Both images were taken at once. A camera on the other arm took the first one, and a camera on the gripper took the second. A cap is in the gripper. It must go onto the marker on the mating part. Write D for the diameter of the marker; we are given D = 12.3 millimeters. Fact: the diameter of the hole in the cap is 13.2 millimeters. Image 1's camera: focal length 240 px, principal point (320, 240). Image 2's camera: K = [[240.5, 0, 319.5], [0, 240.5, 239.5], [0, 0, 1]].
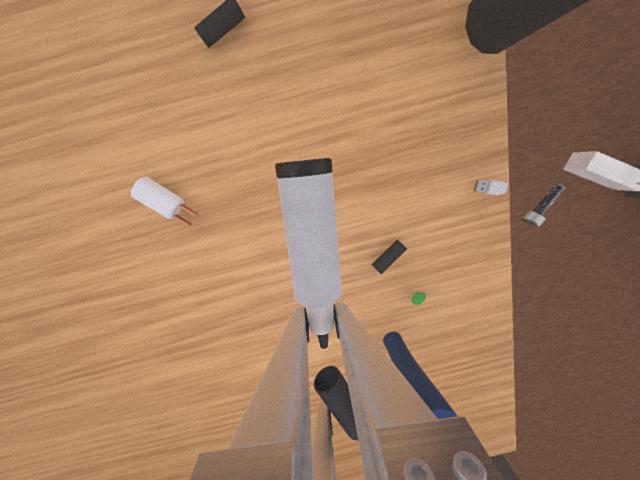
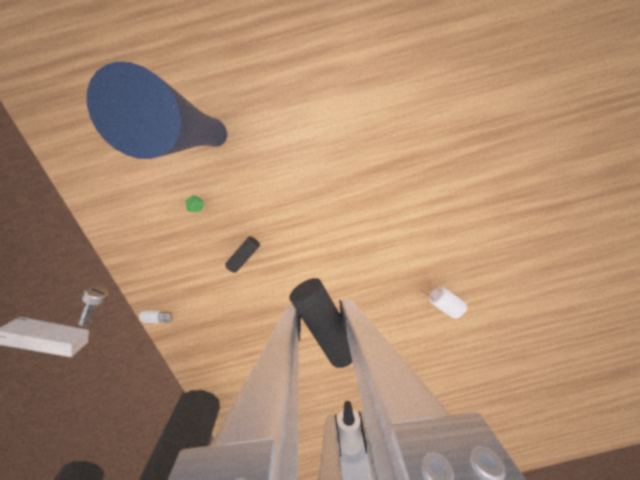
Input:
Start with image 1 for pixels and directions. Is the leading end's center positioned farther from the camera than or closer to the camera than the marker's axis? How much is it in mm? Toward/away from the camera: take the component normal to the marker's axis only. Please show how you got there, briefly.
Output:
Image 1: leading end at (326, 378), marker at (324, 345)
Image 2: leading end at (344, 353), marker at (347, 404)
Let g be the gap along the axis, d the offset away from image 1's camera, and s the offset to the right in image 1
s ≈ -0.7 mm
In image 1 it looks 15.4 mm out along the axis: 0.75 g - 0.67 d = 15.4
In image 2 it looks 19.6 mm out along the axis: 0.6 g + 0.8 d - 0.08 s = 19.6
Solving: g = 25.4 mm, d = 5.4 mm
Final answer: 5.4 mm farther

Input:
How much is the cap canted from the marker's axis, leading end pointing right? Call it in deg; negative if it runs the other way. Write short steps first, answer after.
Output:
Leading end at (326, 378)
30 mm back along its center line: (351, 414)
If it were straight, that would be at (331, 420)
The difference has a component of 20.4 px right
At about 1.82 px/mm, that's 20.4 / 1.82 = 11.2 mm
Its tail end leans asin(11.2 / 30) = 22° that way, so its leading end points left
Final answer: -22
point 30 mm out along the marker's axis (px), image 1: (329, 394)
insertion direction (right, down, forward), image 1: [-0.10, -0.95, -0.31]
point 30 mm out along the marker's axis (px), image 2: (344, 355)
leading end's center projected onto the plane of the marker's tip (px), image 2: (347, 393)
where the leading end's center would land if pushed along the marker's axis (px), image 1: (321, 337)
